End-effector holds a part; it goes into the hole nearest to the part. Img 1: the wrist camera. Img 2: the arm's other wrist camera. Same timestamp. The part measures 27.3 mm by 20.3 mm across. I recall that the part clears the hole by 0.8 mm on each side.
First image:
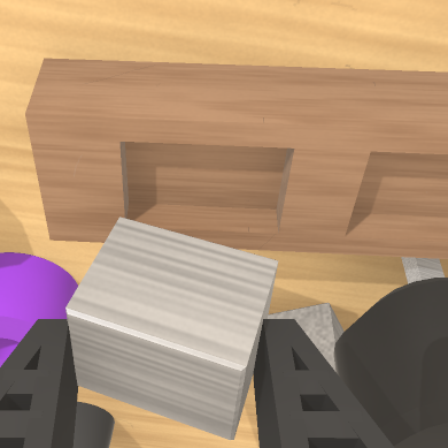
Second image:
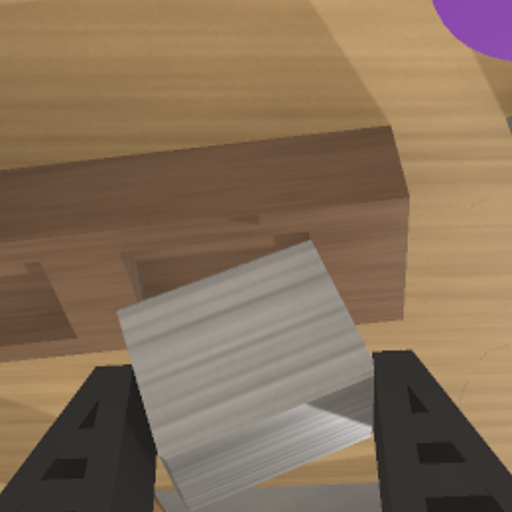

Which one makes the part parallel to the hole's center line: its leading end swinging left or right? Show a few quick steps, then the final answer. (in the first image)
Leading end at (194, 276)
20 mm back along its center line: (153, 372)
If it were straight, that would be at (191, 385)
The difference has a component of 37.8 px left
At about 6.59 px/mm, that's 37.8 / 6.59 = 5.7 mm
Its tail end leans asin(5.7 / 20) = 17° that way, so its leading end points right
So: left
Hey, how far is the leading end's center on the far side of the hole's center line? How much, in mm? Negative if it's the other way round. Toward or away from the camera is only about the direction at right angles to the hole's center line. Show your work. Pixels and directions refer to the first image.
The first image: leading end at (194, 276), hole at (203, 190)
The second image: leading end at (223, 310), hole at (223, 284)
Let g be the gap along the axis, d the offset away from the first image's camera, and s the offset to the right in the first image
s ≈ -1.2 mm
In the first image it looks 15.0 mm out along the axis: 0.73 g + 0.69 d = 15.0
In the second image it looks 3.6 mm out along the axis: 0.81 g - 0.58 d + 0.08 s = 3.6
Solving: g = 11.5 mm, d = 9.6 mm
So: 9.6
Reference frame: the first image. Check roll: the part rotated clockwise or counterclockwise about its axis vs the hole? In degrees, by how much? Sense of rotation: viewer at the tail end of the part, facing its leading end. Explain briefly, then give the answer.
Across its leading end, its midline runs from (125, 255) to (268, 297)
Matched to the hole, that would run from (125, 255) to (268, 297)
So it's rolled about 0°
So: 0°
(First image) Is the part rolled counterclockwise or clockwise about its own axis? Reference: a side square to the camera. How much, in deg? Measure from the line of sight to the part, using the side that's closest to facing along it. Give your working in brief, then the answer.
Across its leading end, its midline runs from (125, 255) to (268, 297)
Square to the camera, that would run from (126, 245) to (264, 307)
So it's rolled about 12° counterclockwise
So: counterclockwise, 12°
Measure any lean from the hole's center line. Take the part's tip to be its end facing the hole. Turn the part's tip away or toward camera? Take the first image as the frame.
toward
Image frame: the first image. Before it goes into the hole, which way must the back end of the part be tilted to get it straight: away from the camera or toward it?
The back end must be tilted 5° away from the camera.
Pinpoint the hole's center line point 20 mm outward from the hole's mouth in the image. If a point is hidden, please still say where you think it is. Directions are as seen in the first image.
(201, 285)
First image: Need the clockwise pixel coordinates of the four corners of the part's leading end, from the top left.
(124, 217), (275, 259), (262, 331), (126, 290)
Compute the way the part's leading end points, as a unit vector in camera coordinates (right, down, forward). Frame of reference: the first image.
[0.35, -0.60, 0.72]
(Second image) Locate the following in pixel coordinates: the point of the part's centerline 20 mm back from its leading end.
(275, 439)
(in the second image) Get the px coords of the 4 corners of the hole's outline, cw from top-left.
(119, 252), (308, 231), (315, 312), (148, 330)
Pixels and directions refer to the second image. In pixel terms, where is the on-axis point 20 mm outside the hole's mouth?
(227, 398)
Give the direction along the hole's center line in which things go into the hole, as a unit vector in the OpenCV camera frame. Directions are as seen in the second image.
[-0.06, -0.71, 0.70]
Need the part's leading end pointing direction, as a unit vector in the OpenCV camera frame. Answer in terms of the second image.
[-0.35, -0.69, 0.63]
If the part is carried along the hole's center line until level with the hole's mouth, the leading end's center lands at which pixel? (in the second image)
(221, 246)
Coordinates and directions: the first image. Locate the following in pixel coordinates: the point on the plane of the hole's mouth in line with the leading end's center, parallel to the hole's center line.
(196, 225)
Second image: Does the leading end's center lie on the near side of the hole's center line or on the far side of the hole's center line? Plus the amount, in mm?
near side, 9.7 mm
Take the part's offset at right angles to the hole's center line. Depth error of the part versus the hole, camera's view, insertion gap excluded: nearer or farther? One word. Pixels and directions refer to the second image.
nearer
